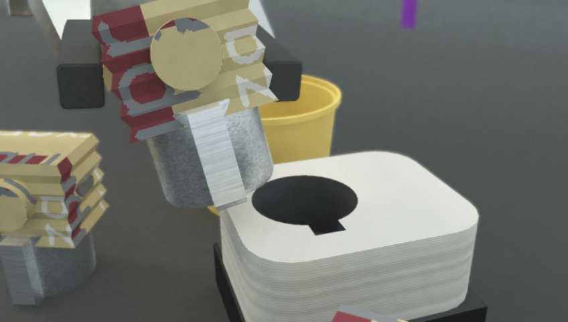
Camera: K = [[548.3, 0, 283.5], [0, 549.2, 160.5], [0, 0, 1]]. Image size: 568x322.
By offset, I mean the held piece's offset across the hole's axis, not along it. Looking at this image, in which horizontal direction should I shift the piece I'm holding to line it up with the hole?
To the right.
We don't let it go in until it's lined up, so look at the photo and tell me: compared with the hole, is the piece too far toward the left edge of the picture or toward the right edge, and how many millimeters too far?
Toward the left edge, 19.2 mm
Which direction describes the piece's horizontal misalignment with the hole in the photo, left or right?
Left
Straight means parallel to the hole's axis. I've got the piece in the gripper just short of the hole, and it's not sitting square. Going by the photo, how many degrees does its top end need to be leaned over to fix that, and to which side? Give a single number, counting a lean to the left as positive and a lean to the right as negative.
-13°
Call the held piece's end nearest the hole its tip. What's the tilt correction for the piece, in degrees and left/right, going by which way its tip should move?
13° left
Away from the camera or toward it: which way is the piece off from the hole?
toward
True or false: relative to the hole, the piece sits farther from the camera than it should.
False
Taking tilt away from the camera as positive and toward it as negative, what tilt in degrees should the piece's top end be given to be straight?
-7°
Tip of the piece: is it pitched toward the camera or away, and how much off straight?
Toward, 7°
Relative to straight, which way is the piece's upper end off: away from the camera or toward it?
Its upper end is off away from the camera.
